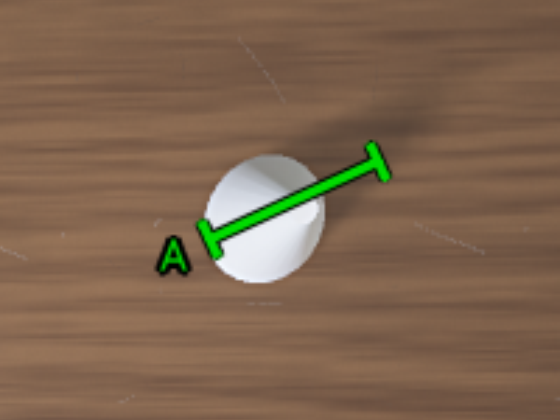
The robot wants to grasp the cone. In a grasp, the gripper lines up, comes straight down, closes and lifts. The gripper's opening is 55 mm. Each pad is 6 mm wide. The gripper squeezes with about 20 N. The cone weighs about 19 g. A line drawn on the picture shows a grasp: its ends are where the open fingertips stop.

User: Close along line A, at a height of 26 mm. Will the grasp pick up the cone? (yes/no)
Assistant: yes
